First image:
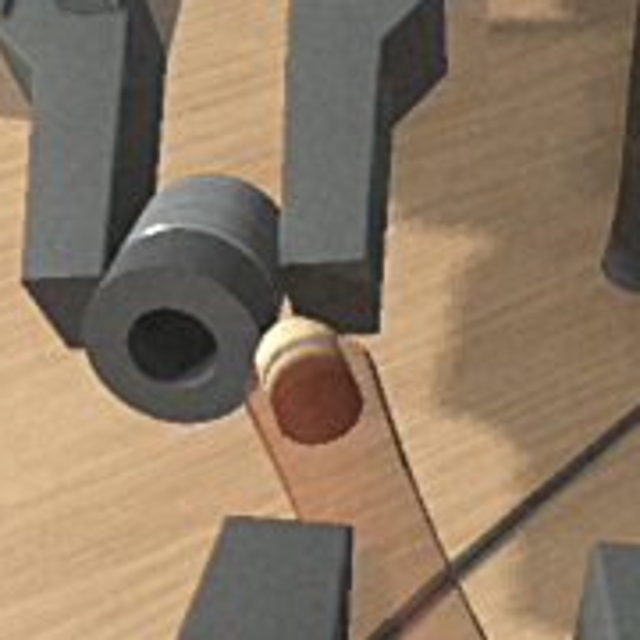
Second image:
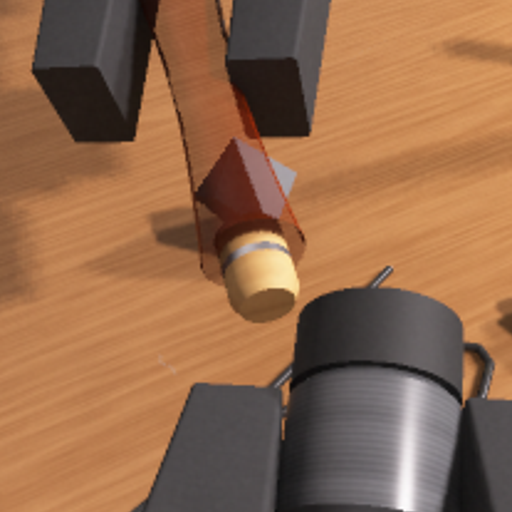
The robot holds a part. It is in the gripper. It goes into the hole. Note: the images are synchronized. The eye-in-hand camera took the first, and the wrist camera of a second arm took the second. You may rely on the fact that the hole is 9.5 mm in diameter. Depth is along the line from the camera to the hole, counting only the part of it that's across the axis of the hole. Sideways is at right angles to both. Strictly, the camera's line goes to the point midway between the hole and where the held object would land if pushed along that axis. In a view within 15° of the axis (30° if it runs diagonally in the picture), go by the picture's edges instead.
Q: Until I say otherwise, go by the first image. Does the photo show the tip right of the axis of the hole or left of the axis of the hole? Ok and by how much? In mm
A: 11.3 mm right

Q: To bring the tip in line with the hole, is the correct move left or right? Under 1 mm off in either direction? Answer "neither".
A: left

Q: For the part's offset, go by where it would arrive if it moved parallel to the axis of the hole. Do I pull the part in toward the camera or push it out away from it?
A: Push it out away from the camera, 6.3 mm.

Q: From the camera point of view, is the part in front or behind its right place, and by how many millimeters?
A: In front, 6.3 mm

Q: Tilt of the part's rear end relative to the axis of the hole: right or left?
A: right
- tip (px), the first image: x=294, y=347
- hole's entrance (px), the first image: x=172, y=349
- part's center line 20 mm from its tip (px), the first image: x=346, y=474
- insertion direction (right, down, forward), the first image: [0.11, -0.60, 0.79]
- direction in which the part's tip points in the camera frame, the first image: [-0.26, -0.62, 0.74]
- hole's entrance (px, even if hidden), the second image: x=379, y=330
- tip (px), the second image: x=268, y=305
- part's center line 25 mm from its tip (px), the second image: x=224, y=152
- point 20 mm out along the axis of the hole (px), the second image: x=389, y=189
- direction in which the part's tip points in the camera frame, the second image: [0.25, 0.82, -0.52]
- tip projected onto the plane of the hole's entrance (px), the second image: x=266, y=315
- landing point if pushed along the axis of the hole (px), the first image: x=296, y=340
